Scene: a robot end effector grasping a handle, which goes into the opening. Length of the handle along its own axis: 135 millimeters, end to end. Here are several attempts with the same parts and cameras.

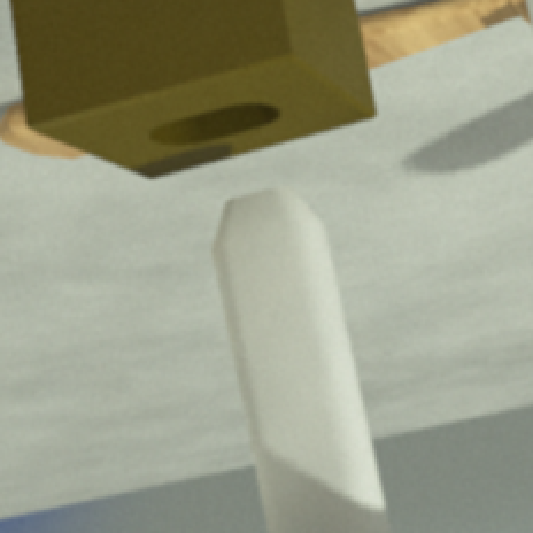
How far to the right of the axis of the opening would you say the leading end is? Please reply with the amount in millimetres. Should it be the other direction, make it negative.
2.6
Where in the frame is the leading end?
(259,195)
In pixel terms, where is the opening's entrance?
(215,124)
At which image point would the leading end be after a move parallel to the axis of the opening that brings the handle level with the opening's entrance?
(248,130)

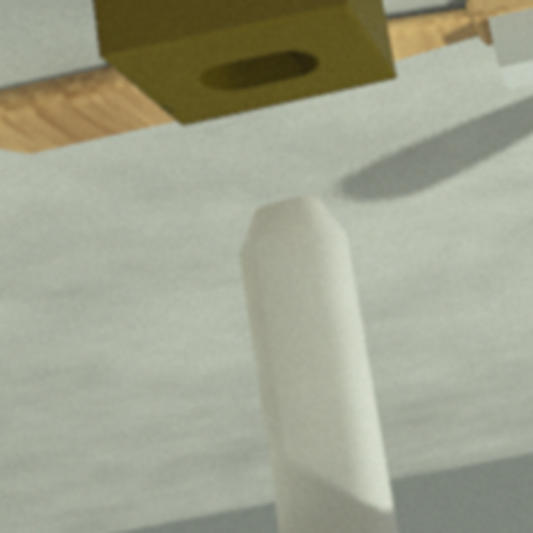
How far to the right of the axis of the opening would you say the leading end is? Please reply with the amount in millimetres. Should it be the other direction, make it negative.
0.5
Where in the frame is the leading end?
(287,205)
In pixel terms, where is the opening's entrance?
(260,71)
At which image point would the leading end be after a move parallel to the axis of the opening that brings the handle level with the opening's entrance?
(264,63)

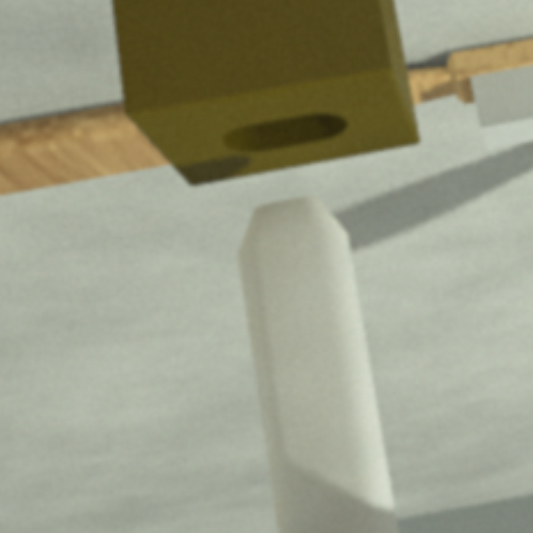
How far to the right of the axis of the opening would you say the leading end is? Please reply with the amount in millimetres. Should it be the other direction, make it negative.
-0.9
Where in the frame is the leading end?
(287,205)
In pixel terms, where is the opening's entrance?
(286,133)
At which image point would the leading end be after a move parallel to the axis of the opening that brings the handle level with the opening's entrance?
(277,144)

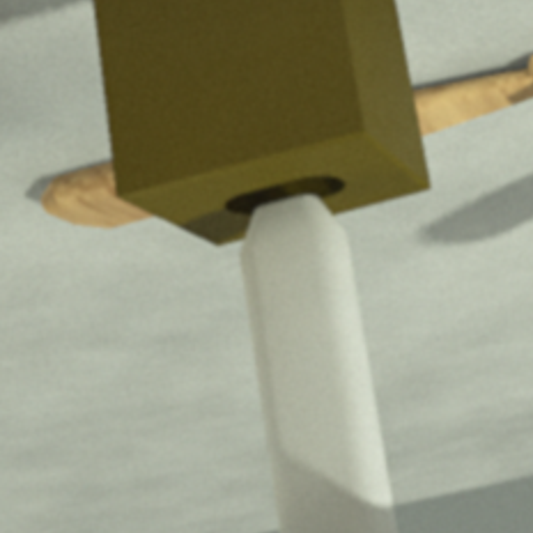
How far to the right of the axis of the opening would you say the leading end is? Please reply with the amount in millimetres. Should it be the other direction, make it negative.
0.0
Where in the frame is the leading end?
(287,205)
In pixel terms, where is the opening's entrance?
(285,195)
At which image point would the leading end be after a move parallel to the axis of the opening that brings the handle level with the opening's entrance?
(285,195)

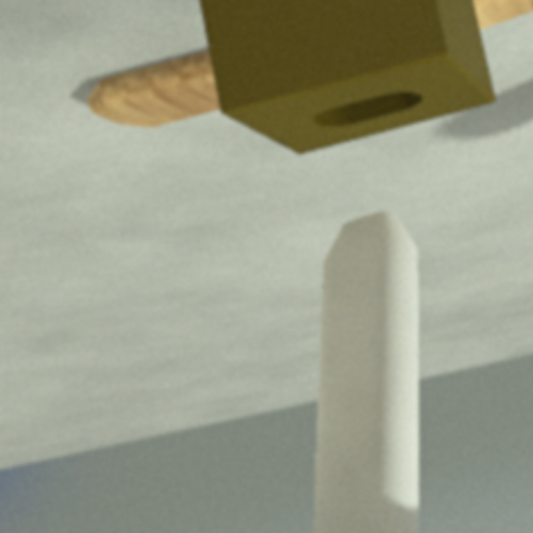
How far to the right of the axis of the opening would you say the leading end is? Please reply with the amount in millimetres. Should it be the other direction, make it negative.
-2.1
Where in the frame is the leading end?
(370,222)
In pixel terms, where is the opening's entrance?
(368,109)
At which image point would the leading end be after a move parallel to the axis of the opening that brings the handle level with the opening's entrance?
(348,114)

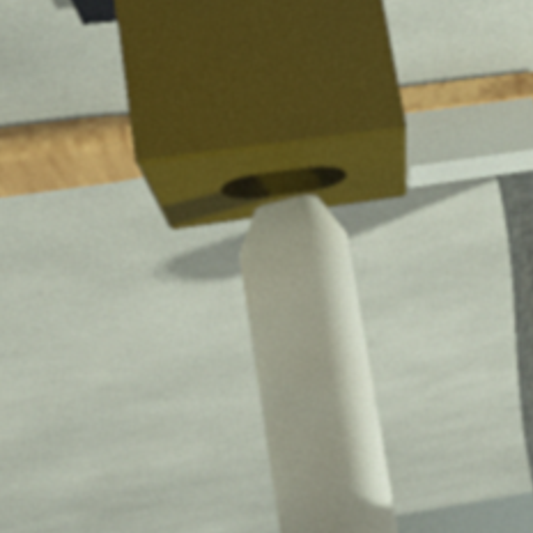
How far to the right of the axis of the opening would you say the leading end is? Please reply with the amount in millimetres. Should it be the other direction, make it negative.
-0.1
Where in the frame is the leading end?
(287,205)
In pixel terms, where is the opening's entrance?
(284,182)
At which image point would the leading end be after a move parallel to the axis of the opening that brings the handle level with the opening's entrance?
(283,184)

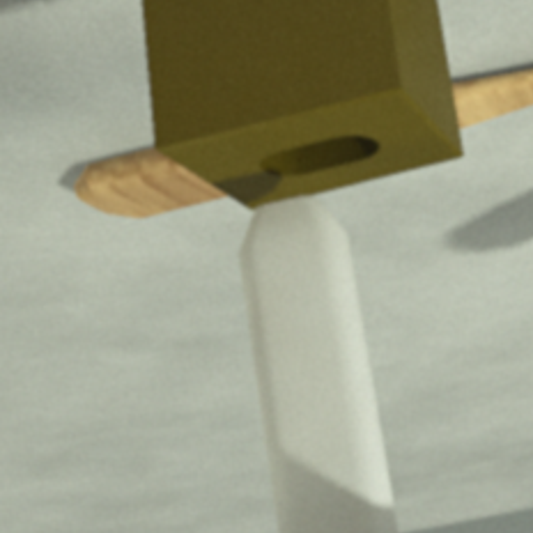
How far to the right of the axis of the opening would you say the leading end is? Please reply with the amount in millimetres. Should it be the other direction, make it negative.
-3.6
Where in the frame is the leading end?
(287,205)
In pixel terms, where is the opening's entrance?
(320,156)
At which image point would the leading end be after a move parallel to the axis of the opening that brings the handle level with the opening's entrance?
(282,165)

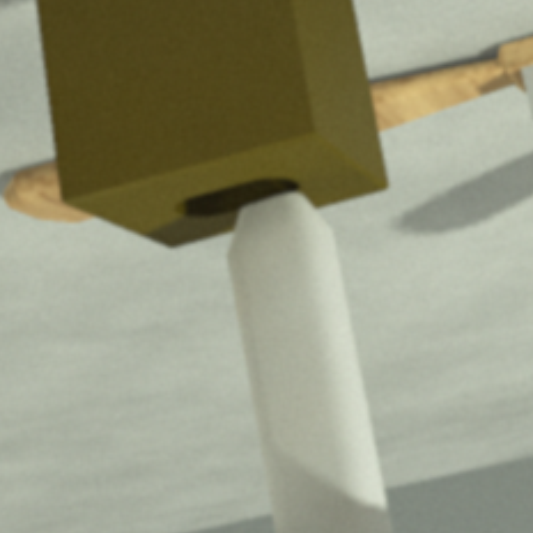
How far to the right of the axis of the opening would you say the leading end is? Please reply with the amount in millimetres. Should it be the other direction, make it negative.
2.9
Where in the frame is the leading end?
(272,203)
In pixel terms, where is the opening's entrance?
(237,197)
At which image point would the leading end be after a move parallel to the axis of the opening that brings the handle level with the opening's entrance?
(270,192)
